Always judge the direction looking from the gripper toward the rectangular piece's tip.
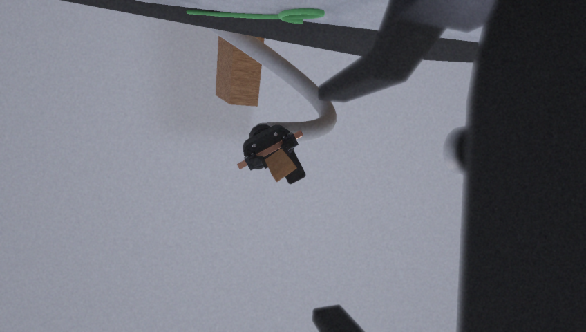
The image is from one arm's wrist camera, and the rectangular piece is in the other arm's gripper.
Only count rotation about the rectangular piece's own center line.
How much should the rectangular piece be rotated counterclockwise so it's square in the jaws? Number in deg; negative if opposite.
+7
